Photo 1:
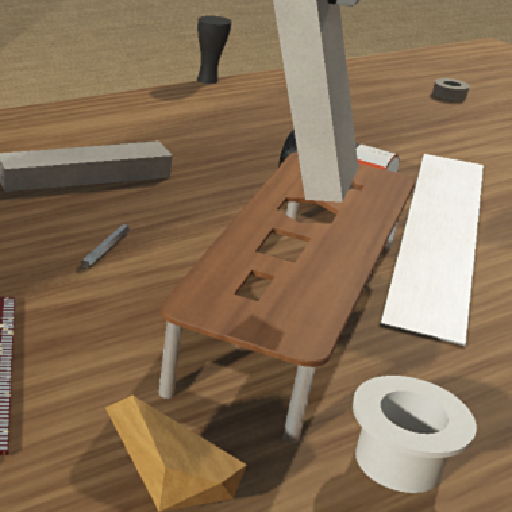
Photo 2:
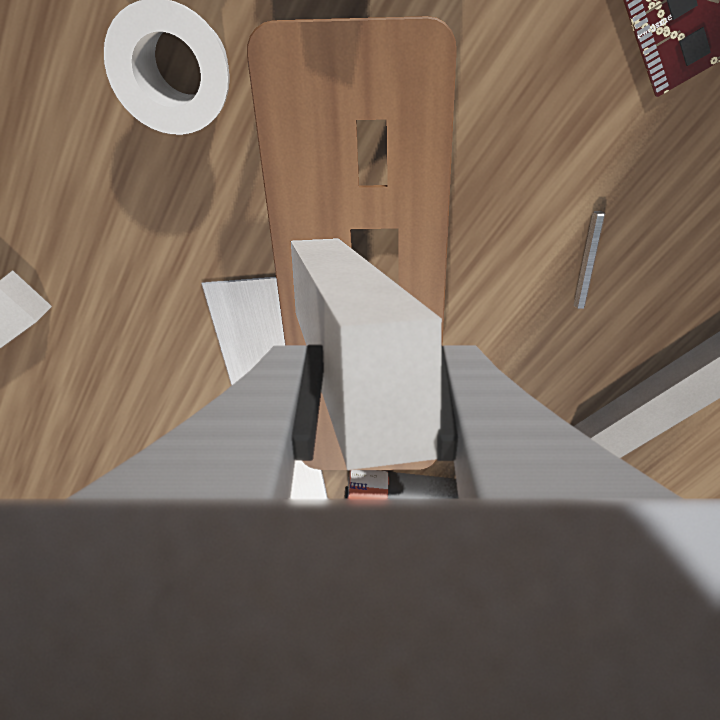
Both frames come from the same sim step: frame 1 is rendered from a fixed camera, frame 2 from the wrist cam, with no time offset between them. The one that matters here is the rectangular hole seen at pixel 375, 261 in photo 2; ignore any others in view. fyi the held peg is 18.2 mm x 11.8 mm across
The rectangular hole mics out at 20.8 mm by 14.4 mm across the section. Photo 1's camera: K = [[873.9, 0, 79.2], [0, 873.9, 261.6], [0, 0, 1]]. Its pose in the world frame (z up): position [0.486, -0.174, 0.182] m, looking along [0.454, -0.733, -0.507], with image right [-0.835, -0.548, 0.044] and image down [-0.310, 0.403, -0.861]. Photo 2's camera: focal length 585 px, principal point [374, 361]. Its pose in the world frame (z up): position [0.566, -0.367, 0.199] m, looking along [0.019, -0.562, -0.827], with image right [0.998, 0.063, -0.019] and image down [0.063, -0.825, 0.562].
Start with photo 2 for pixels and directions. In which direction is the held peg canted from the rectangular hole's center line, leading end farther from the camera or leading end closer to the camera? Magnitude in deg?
18° farther
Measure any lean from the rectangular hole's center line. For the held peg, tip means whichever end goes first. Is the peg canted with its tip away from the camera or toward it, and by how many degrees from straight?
Tip away from the camera, 18°
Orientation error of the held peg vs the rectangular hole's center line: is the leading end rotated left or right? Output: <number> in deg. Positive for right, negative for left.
-10
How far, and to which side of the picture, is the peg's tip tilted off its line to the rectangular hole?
10° to the left
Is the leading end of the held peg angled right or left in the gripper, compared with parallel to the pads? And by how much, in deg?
12° left
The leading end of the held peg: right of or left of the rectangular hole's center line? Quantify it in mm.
15.4 mm left
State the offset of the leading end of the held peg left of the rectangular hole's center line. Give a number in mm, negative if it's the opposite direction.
+15.4
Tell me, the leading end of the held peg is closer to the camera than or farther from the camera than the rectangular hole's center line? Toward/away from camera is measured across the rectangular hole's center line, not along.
closer
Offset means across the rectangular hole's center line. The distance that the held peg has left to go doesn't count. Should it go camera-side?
No.
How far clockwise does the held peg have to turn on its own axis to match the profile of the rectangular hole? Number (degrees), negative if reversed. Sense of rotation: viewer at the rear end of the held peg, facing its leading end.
-1
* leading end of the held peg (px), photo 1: [332, 183]
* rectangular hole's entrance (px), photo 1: [283, 244]
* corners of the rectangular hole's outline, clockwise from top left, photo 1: [272, 227], [311, 237], [295, 262], [254, 251]
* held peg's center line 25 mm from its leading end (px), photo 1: [323, 117]
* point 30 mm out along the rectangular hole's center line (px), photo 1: [298, 167]
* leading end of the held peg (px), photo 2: [316, 276]
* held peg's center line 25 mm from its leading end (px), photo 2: [329, 296]
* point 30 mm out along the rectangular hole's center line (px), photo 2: [372, 308]
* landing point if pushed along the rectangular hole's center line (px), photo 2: [327, 229]
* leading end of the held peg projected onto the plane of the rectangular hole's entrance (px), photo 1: [314, 268]
